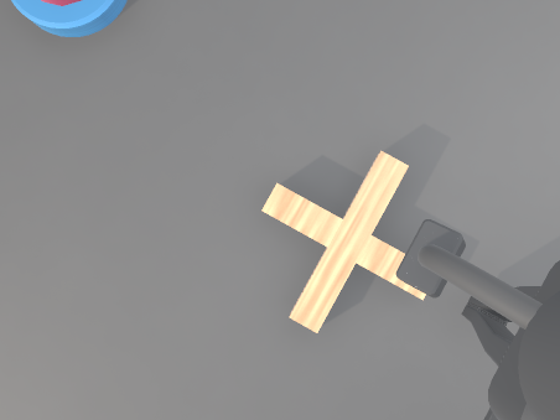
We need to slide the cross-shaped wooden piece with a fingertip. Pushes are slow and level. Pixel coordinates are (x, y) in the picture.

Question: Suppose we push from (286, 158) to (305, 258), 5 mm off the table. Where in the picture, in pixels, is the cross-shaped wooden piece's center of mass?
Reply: (348, 241)

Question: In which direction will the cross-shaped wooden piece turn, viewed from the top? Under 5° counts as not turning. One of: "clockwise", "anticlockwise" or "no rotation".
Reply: anticlockwise
